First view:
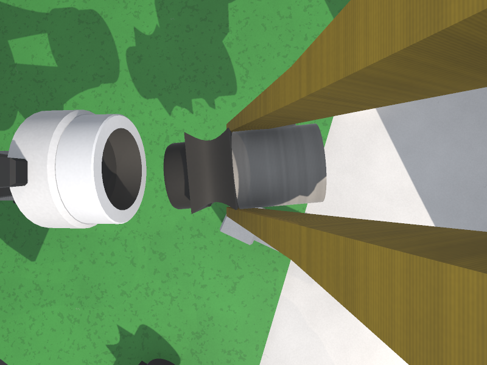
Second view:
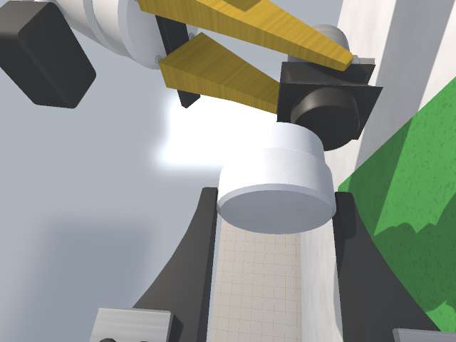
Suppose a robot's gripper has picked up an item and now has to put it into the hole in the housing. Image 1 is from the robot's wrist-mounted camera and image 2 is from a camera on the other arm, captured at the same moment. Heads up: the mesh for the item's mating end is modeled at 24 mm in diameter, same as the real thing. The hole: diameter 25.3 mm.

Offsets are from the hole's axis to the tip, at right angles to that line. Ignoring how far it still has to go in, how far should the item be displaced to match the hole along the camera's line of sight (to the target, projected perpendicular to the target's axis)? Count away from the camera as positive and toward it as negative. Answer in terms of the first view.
-18.0 mm

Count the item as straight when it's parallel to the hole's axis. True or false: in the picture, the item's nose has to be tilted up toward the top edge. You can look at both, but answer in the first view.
True

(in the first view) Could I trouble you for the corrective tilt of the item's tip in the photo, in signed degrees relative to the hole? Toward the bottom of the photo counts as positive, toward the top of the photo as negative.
-5°

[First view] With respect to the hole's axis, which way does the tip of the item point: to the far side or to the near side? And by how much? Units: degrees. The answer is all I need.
near side, 3°

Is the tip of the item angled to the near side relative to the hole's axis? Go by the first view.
yes
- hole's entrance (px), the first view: (124, 169)
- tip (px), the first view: (173, 176)
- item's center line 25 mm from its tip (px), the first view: (242, 170)
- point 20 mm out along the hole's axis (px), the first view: (187, 169)
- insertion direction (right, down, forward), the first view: [-0.99, 0.00, 0.11]
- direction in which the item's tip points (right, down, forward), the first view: [-0.99, 0.09, 0.06]
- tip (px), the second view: (324, 130)
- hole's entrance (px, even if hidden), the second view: (274, 153)
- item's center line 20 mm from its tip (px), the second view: (321, 96)
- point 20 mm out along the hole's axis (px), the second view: (273, 112)
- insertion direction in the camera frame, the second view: [-0.08, 0.86, -0.51]
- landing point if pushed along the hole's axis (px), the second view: (327, 151)
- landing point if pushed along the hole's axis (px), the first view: (148, 176)
